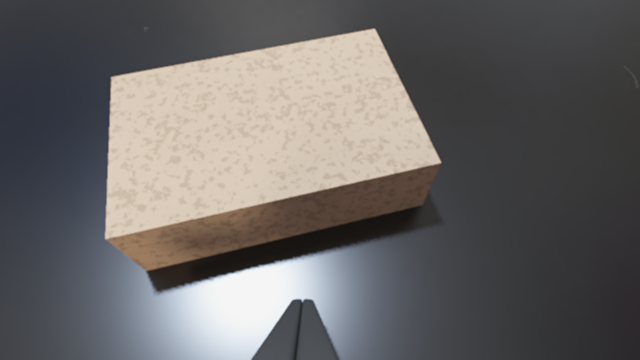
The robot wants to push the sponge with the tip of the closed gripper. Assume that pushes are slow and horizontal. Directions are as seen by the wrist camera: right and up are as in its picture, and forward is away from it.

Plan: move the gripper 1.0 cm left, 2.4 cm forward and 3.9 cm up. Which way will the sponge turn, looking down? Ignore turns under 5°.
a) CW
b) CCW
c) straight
c

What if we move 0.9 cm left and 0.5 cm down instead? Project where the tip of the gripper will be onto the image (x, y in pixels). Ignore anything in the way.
(271, 319)

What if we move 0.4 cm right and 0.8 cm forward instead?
(315, 295)

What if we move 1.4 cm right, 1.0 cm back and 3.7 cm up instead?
(355, 174)
